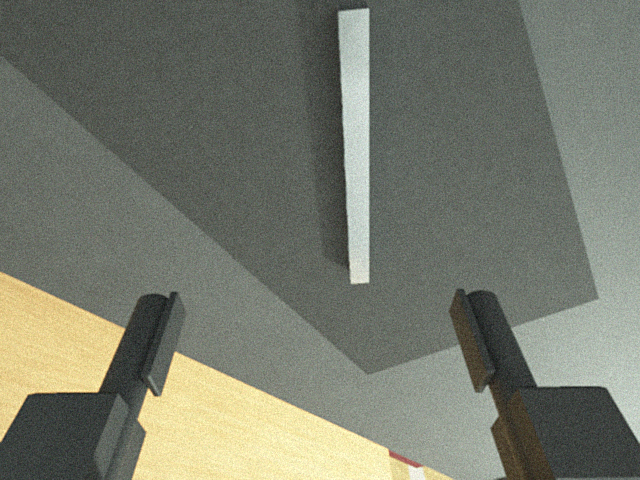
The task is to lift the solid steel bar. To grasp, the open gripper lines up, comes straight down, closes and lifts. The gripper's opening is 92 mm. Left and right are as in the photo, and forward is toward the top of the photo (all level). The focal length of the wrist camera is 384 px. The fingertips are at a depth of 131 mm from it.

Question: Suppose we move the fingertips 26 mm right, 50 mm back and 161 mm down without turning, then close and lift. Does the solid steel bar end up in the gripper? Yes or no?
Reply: Yes
